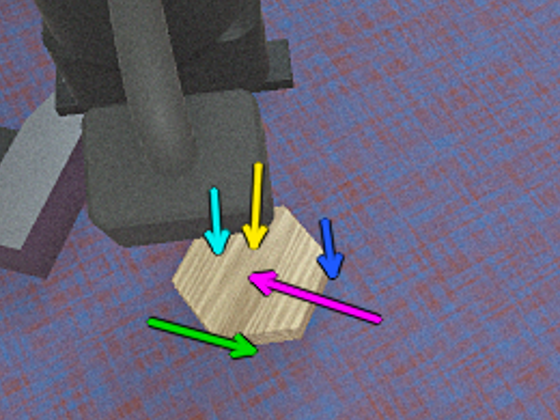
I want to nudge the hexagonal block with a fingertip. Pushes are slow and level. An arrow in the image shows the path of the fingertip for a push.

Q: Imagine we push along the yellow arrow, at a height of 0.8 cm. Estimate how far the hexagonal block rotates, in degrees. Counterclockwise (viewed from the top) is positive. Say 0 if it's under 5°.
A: 0
